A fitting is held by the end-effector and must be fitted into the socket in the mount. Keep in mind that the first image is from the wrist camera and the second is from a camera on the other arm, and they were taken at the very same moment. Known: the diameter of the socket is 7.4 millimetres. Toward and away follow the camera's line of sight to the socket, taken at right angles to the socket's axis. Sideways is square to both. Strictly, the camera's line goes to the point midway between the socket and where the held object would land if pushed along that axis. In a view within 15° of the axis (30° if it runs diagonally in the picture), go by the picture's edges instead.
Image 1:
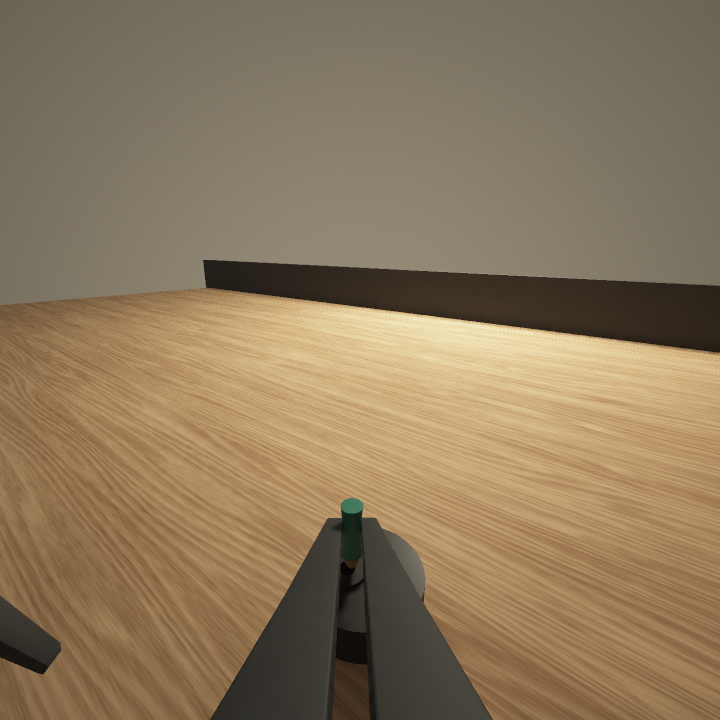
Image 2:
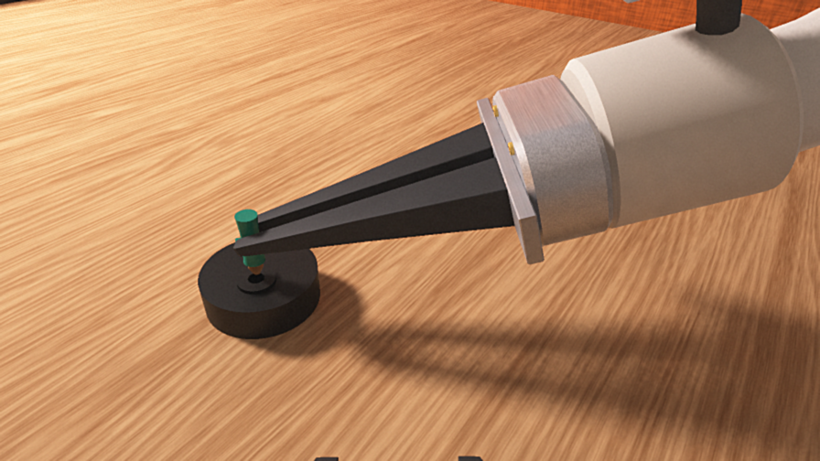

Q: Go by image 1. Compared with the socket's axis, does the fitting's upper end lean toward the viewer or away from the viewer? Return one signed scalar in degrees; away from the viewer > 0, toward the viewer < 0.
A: 0

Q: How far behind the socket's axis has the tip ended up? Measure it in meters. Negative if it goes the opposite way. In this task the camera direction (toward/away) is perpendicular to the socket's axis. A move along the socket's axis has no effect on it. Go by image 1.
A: 0.000

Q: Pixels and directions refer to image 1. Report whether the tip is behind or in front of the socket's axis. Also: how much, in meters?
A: 0.000 m

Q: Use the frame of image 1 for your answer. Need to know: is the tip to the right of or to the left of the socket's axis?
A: right

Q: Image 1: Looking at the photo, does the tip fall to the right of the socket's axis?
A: yes

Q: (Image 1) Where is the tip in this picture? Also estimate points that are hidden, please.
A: (351, 565)

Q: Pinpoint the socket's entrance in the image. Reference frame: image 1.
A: (346, 568)

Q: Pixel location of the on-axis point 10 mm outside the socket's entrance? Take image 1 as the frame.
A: (346, 550)

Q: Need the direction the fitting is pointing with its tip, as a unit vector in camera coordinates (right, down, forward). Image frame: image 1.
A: [-0.01, 0.95, 0.30]

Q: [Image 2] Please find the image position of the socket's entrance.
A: (256, 277)

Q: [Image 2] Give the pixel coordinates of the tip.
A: (256, 272)

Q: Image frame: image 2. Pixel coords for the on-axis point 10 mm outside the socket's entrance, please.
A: (253, 261)

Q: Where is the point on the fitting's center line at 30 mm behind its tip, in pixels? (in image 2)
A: (246, 220)

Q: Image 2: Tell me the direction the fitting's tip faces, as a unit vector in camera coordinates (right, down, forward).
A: [-0.03, 0.81, 0.59]

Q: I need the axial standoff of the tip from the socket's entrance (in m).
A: 0.002 m

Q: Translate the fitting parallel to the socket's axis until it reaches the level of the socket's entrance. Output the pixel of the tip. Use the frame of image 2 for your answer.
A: (257, 274)

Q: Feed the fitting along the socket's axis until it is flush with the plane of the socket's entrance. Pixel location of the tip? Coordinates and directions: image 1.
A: (351, 568)
